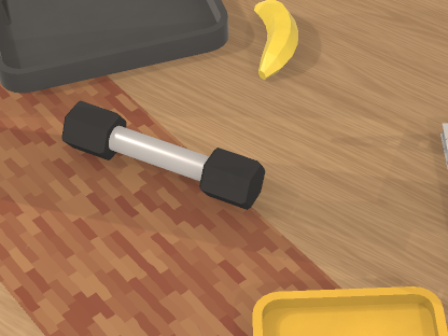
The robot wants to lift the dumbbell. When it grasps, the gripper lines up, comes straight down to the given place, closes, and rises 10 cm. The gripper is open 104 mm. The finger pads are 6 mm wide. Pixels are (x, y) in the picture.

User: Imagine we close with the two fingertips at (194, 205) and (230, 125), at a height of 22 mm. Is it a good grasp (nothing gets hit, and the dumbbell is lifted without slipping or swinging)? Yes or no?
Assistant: No
